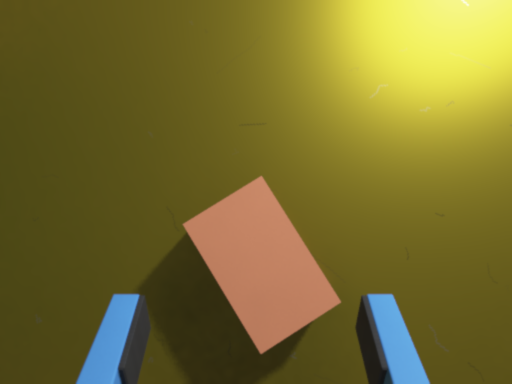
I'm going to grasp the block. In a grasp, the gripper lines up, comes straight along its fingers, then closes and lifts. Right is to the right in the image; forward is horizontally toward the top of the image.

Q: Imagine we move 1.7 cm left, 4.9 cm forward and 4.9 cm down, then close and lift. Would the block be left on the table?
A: Yes.
